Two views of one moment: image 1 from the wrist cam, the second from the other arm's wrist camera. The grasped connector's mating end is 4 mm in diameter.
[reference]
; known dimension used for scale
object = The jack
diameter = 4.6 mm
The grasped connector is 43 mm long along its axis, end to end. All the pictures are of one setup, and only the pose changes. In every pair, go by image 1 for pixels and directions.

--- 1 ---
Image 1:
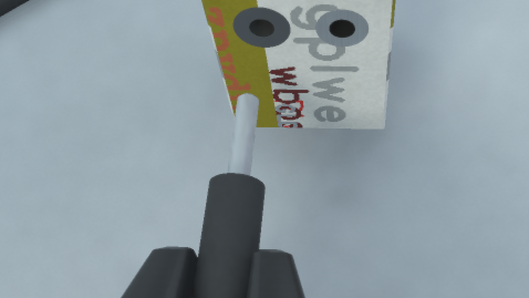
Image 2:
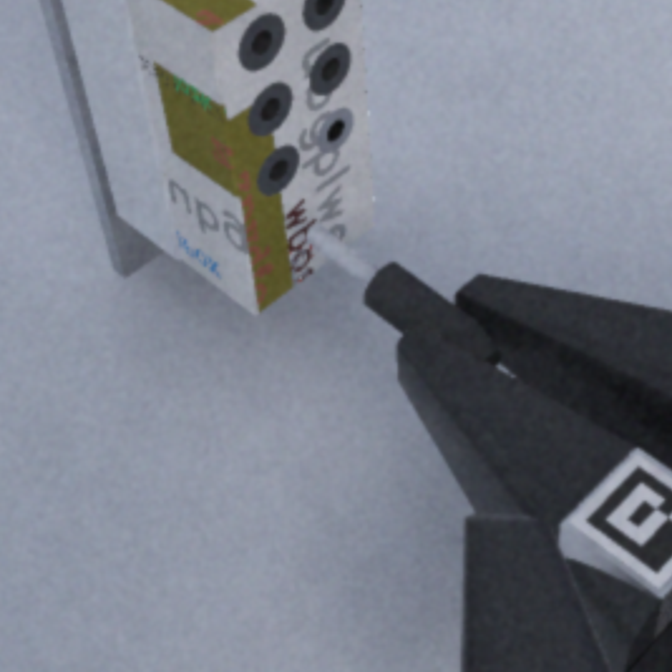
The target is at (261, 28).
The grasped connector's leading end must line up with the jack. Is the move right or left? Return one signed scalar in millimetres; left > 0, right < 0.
-1
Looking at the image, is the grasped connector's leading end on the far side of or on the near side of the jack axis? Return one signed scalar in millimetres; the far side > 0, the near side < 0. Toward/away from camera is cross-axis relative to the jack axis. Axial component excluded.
+8

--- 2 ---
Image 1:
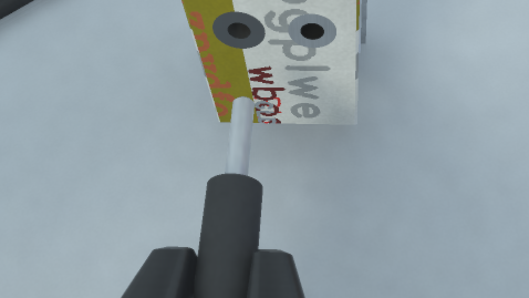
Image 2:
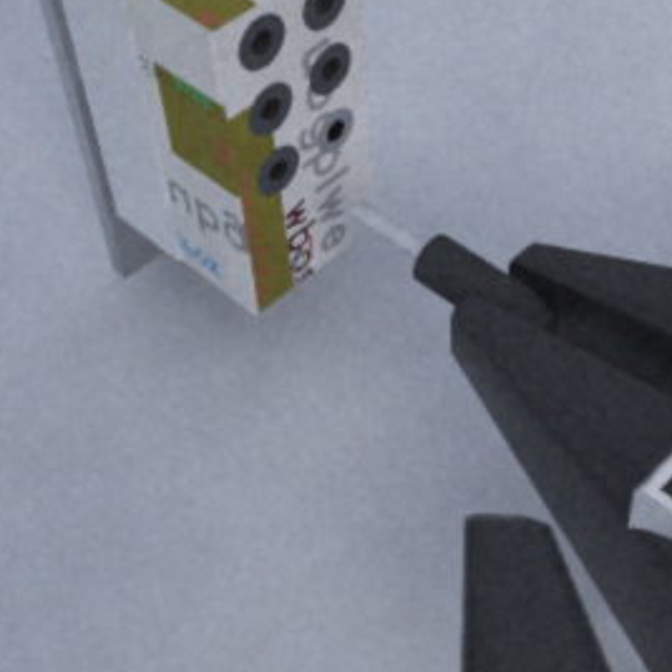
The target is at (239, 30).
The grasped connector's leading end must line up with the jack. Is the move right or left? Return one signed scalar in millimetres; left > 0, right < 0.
+3
